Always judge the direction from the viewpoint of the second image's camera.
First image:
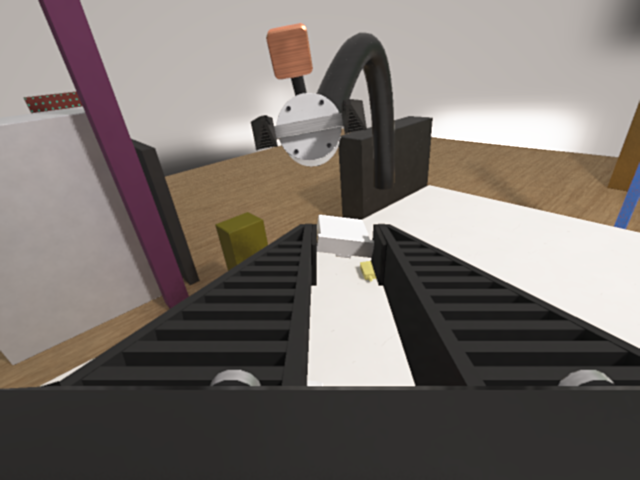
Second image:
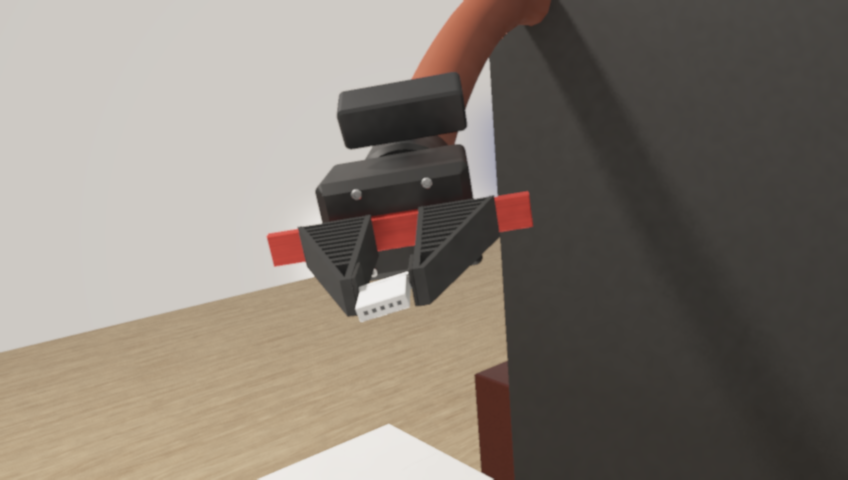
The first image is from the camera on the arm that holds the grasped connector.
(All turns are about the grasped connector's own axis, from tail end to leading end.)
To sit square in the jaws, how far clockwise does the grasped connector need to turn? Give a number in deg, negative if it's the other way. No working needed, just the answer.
+8
